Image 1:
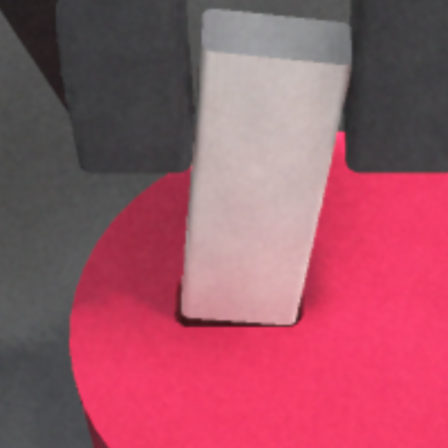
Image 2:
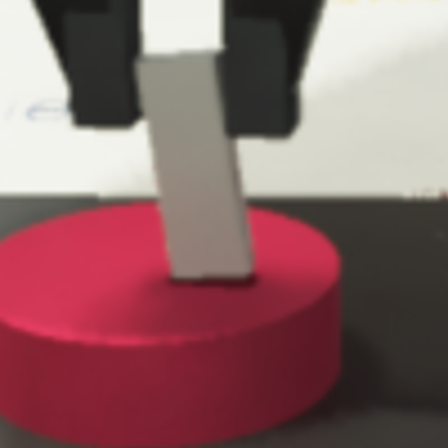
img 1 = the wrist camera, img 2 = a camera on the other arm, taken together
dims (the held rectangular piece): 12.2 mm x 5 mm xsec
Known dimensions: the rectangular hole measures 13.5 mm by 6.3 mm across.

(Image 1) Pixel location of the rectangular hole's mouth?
(238,301)
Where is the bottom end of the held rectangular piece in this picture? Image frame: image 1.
(239,302)
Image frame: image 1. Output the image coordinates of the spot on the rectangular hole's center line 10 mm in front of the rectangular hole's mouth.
(236,236)
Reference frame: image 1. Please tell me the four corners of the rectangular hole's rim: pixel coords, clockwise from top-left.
(176,278), (301,278), (301,325), (174,325)
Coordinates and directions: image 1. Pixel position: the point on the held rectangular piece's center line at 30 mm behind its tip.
(273,67)
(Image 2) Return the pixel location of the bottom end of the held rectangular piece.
(214,269)
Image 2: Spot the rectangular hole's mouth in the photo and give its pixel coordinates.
(213,277)
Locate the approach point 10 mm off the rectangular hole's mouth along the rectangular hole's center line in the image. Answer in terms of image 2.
(210,214)
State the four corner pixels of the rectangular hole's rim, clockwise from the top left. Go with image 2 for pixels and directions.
(175,266), (263,272), (252,289), (163,282)
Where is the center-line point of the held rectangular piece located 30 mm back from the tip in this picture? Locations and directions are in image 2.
(181,74)
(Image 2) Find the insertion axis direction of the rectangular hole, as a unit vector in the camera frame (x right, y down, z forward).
[0.03, 0.93, 0.38]
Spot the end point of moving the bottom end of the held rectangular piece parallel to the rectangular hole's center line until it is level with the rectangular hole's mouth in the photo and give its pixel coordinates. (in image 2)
(214,275)
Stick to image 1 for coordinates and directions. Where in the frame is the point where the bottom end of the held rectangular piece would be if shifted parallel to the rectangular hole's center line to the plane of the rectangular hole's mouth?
(239,307)
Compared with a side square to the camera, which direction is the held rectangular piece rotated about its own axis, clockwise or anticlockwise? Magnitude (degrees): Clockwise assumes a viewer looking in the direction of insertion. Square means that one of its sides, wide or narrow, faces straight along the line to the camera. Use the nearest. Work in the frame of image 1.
Anticlockwise, 6°
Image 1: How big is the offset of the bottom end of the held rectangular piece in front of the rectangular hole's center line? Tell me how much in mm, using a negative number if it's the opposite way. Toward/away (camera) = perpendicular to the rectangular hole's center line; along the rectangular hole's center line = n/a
0.9
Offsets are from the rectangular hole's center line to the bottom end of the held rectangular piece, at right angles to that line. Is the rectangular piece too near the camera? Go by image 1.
Yes
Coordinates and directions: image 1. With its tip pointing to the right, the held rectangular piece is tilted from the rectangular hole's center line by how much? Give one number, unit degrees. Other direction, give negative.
-7
